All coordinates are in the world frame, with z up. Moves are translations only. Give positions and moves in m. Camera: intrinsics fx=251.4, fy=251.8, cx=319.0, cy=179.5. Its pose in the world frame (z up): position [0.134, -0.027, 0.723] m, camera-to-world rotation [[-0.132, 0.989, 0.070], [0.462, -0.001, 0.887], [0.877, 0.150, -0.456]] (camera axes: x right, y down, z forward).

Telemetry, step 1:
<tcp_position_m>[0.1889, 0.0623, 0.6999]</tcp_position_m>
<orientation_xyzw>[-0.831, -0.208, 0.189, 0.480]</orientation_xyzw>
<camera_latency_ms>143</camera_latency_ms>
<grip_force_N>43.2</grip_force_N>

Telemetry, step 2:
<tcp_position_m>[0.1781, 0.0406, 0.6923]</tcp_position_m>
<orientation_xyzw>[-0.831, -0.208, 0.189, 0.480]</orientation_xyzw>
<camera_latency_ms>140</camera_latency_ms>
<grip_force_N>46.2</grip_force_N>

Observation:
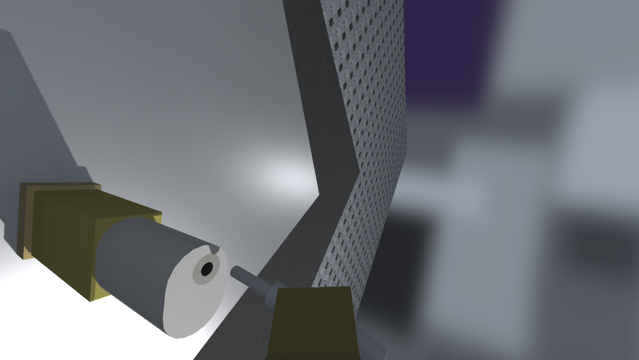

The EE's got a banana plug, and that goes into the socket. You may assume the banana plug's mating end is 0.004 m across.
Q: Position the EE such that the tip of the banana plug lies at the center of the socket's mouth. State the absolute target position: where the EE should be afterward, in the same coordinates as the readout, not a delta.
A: [0.1779, 0.0348, 0.6858]
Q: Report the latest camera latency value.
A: 140 ms
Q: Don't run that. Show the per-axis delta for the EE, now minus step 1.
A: [-0.0108, -0.0217, -0.0076]
